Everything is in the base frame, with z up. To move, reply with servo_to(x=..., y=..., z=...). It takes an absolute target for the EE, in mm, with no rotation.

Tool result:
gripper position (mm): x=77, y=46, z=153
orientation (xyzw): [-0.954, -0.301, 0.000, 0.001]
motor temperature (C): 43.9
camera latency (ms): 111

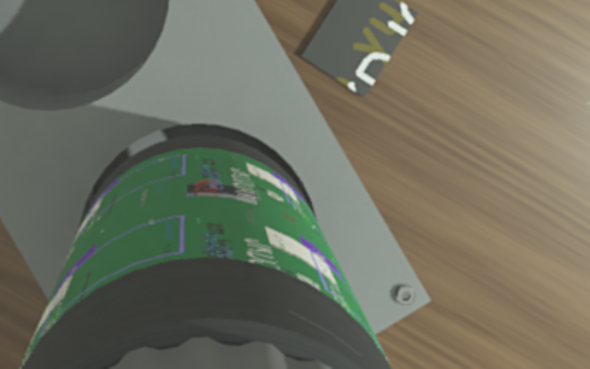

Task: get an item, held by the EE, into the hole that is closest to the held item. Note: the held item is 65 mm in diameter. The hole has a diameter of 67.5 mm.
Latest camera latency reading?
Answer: 111 ms
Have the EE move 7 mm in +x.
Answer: servo_to(x=84, y=46, z=153)
